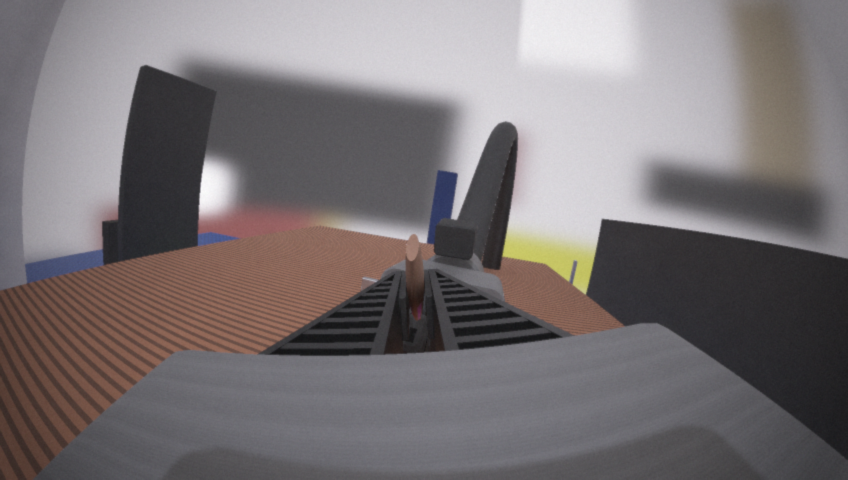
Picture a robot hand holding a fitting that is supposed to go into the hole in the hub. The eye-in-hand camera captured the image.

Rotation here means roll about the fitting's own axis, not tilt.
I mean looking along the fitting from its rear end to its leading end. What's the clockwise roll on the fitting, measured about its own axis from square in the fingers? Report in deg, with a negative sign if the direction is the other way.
7
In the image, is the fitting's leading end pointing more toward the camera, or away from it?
Away
